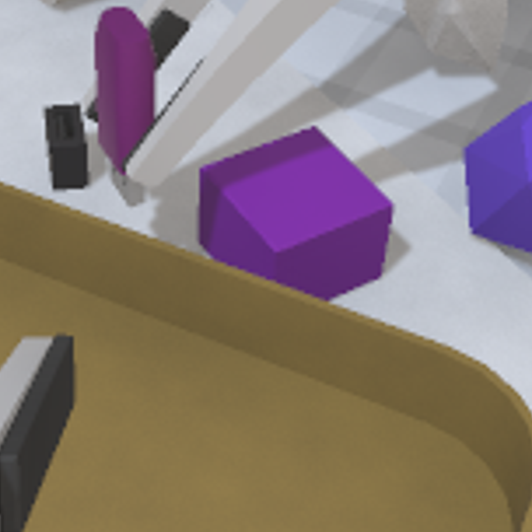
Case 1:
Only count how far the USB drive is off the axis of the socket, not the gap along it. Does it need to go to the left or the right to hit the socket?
left
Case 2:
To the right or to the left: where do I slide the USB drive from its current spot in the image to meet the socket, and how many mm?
To the left, 15 mm
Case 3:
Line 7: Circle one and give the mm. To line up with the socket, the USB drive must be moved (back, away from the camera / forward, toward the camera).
Back, away from the camera, 40 mm
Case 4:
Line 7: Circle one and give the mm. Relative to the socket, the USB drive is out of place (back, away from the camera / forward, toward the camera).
Forward, toward the camera, 40 mm
